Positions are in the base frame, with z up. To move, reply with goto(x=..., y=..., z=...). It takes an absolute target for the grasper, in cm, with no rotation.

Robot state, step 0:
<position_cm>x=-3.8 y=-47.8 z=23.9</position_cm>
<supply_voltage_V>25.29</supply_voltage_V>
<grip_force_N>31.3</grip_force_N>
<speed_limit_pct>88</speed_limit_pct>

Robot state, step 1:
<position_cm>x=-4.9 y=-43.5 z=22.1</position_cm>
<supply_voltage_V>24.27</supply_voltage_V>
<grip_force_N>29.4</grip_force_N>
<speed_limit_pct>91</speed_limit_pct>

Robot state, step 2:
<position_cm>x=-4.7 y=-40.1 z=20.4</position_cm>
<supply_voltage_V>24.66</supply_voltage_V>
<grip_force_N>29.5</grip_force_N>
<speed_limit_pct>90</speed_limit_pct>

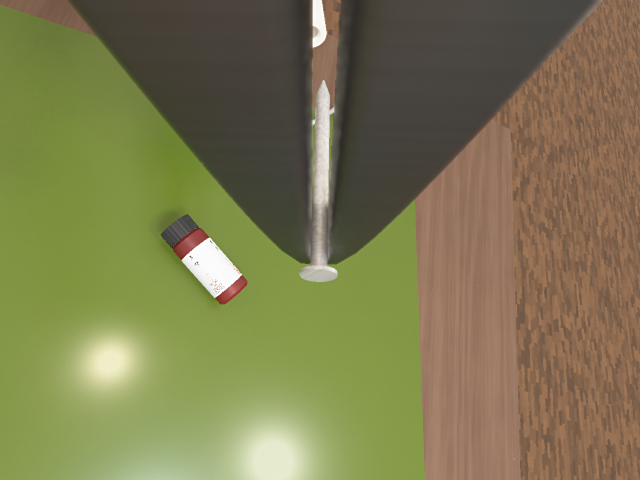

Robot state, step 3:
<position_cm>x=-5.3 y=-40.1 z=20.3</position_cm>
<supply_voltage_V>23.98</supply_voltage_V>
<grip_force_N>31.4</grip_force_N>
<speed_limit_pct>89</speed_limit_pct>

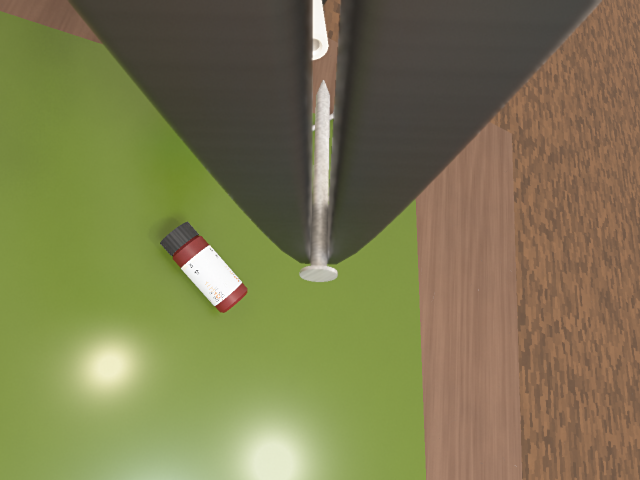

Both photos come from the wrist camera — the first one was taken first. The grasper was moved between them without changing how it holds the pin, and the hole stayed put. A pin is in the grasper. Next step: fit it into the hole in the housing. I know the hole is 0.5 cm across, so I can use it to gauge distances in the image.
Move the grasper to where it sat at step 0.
goto(x=-3.8, y=-47.8, z=23.9)
